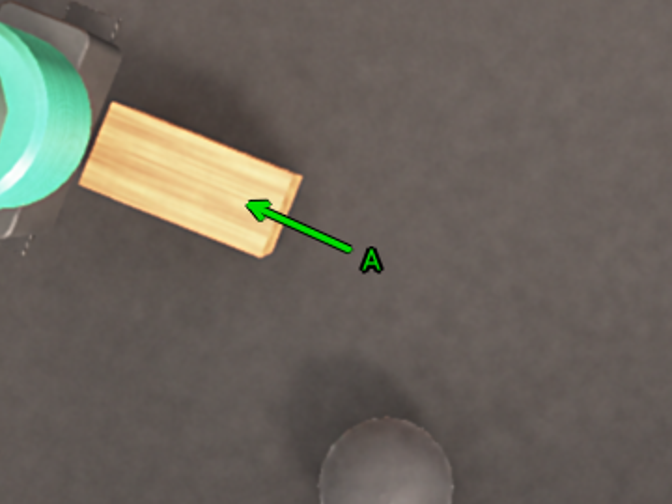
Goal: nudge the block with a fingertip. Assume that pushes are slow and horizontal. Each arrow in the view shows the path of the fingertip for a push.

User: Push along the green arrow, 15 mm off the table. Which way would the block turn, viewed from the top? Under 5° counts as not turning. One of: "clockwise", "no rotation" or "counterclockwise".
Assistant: no rotation
